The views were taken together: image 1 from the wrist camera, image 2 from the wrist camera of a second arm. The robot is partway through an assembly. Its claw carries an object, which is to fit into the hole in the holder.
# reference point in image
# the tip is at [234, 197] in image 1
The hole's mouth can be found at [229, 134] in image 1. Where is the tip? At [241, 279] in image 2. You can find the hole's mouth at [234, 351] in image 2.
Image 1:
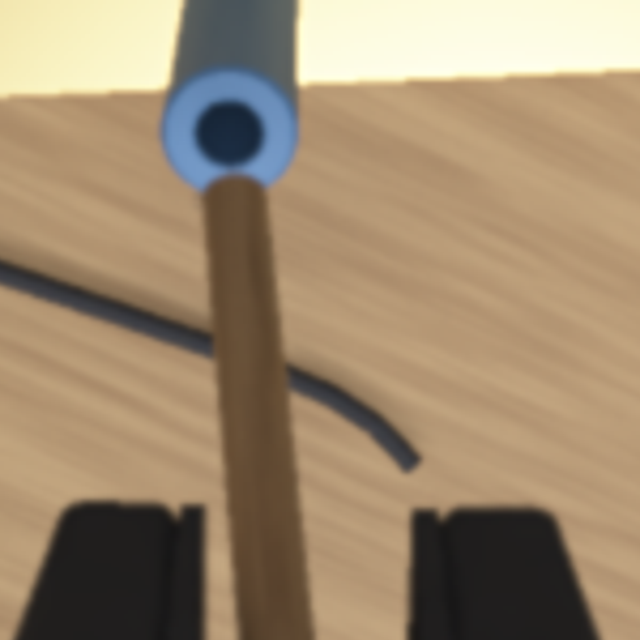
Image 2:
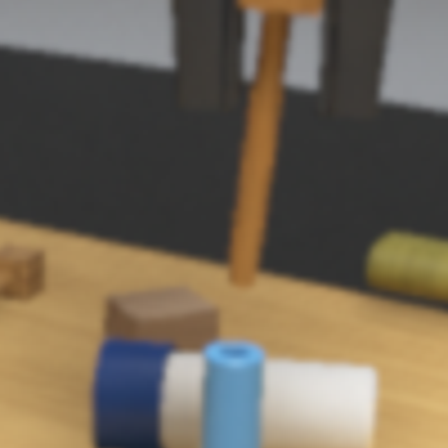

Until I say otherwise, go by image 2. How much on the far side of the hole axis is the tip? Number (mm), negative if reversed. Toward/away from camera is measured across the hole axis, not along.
0
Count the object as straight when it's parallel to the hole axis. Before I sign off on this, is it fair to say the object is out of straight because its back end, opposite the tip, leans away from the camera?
No
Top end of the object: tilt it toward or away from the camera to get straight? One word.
away
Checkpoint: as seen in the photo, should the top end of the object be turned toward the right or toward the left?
left
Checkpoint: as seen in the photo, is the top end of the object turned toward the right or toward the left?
right
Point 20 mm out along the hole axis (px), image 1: [220, 234]
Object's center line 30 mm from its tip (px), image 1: [267, 542]
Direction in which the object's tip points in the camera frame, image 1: [-0.09, -0.75, 0.66]
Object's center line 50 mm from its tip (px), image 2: [277, 15]
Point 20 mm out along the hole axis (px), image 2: [239, 232]
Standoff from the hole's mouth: 12 mm
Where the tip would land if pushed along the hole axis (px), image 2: [238, 352]
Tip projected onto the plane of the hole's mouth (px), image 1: [239, 137]
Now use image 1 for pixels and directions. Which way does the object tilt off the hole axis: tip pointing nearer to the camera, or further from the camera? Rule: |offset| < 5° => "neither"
Nearer
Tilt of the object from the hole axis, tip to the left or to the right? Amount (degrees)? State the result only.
Left, 7°
